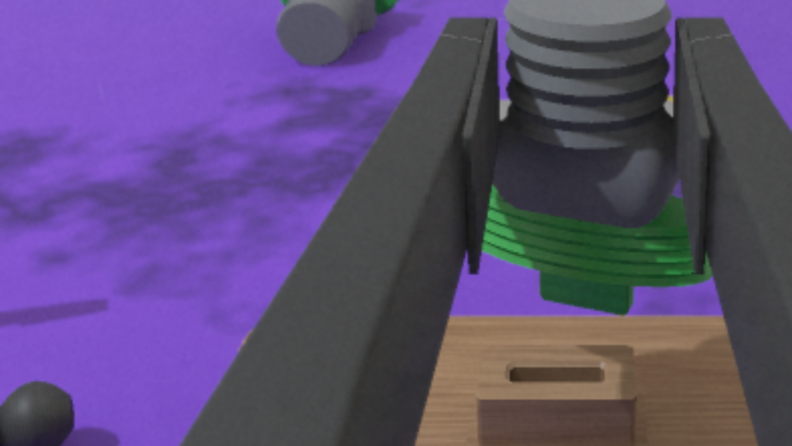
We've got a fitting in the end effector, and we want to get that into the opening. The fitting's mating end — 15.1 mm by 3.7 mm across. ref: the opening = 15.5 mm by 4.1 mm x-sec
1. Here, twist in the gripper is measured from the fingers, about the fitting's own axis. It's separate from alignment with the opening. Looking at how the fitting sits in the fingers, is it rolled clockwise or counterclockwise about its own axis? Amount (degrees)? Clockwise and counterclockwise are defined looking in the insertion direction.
18° clockwise
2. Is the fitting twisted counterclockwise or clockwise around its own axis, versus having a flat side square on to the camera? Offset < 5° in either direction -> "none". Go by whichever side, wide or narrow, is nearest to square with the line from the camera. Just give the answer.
clockwise
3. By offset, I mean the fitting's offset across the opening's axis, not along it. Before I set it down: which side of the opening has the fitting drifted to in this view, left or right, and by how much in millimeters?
Right, 5 millimeters
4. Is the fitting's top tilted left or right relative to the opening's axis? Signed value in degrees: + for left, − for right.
0
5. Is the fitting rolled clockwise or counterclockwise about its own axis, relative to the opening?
clockwise
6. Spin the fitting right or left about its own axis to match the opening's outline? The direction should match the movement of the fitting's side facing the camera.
right
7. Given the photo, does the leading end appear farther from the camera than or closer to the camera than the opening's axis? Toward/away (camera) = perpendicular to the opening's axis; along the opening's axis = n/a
farther
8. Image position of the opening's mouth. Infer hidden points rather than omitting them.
[557, 371]
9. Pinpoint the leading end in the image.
[586, 302]
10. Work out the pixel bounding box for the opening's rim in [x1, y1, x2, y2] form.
[509, 363, 604, 379]
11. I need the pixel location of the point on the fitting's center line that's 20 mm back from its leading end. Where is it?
[586, 191]
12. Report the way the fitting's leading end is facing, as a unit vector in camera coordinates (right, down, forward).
[0.00, 0.93, 0.38]
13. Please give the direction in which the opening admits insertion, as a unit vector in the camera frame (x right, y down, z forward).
[0.00, 0.93, 0.38]
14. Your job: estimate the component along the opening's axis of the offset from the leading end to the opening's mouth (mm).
12
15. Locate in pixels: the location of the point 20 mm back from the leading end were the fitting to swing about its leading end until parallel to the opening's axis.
[586, 191]
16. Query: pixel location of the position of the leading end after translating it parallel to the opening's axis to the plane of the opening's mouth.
[586, 364]
